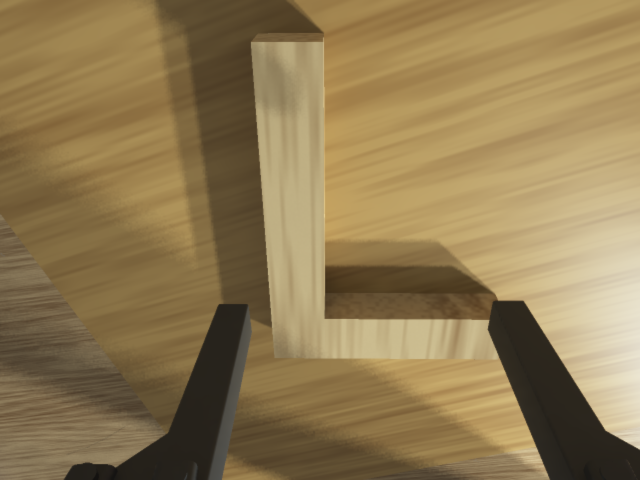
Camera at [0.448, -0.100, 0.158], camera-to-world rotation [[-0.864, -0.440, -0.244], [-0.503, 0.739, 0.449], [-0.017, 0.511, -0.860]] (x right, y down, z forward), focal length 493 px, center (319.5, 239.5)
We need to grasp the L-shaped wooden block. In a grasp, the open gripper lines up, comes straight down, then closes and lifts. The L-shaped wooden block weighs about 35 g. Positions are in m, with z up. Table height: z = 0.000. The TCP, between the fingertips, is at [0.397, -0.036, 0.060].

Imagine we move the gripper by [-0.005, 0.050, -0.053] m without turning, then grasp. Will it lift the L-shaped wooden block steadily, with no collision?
No.
